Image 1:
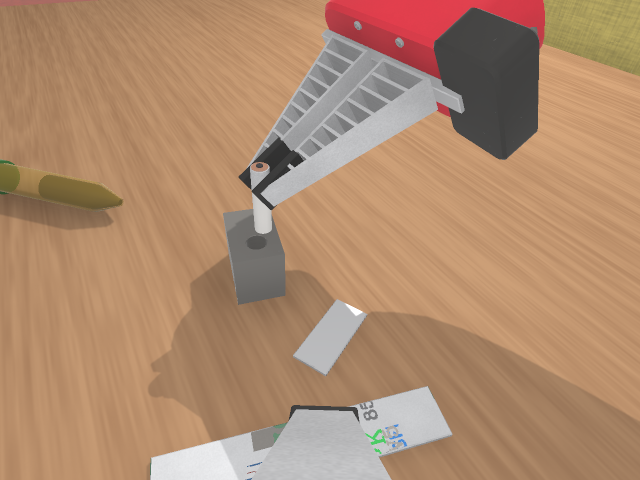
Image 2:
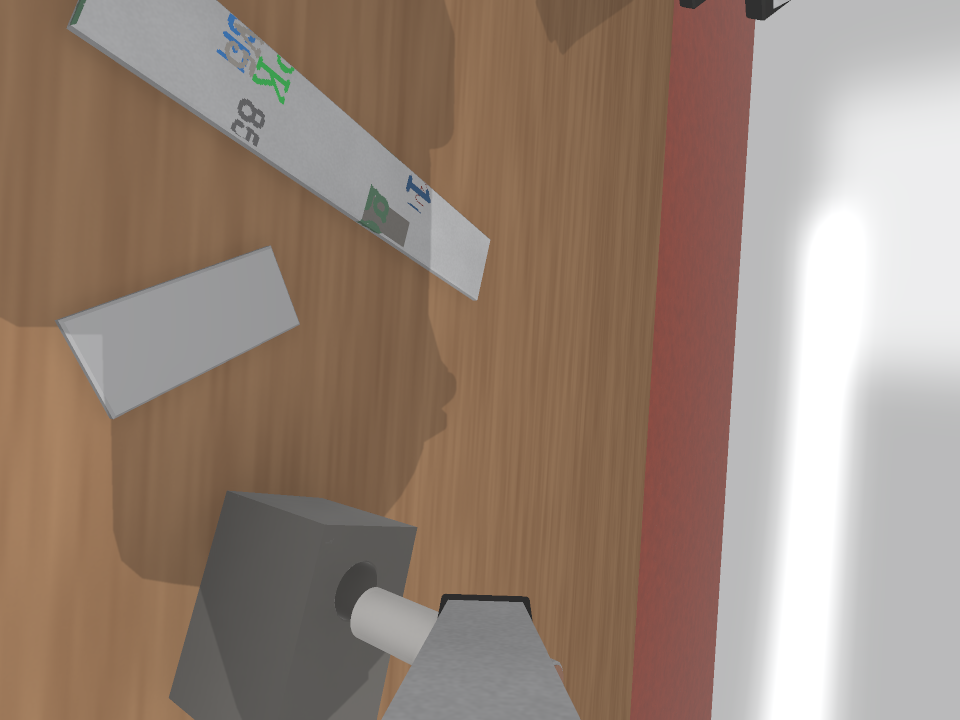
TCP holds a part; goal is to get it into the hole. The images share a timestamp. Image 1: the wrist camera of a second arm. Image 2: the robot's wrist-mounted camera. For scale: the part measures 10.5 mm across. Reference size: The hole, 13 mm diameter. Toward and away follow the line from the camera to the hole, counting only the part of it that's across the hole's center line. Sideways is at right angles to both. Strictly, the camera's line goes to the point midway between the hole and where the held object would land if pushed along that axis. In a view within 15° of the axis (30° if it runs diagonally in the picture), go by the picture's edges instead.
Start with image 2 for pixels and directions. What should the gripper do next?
Shift the part 3.0 mm up in the image and 4.3 mm away from the camera. Then slide it straight in.
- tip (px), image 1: (263, 228)
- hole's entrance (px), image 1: (256, 242)
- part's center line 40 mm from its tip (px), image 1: (259, 173)
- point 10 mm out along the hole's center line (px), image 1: (255, 229)
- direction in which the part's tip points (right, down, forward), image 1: [-0.04, 0.75, 0.66]
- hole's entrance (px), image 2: (357, 591)
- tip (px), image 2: (367, 611)
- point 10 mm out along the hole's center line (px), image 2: (389, 604)
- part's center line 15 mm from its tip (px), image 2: (420, 636)
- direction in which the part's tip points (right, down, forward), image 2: [-0.82, -0.05, 0.57]
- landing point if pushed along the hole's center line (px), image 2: (340, 599)
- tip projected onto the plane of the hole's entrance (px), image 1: (264, 239)
